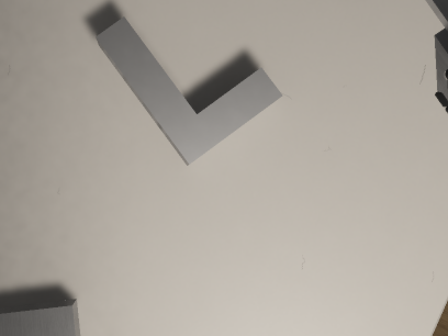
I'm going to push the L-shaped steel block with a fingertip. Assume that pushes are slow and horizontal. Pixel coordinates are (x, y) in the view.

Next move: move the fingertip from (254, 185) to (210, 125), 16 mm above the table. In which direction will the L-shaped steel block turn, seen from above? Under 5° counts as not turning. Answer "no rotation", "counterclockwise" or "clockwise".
no rotation
